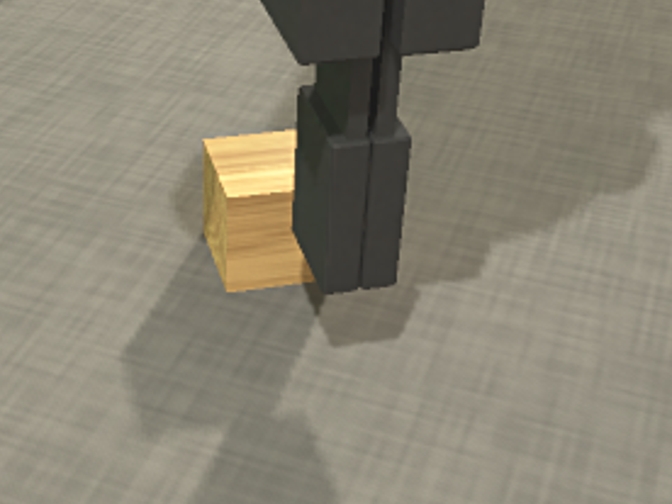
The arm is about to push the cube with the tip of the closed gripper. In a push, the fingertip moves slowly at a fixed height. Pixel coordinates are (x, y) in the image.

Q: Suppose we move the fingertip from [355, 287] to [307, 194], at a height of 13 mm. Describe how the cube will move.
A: It slides, and turns counterclockwise by about 45° (seen from above).
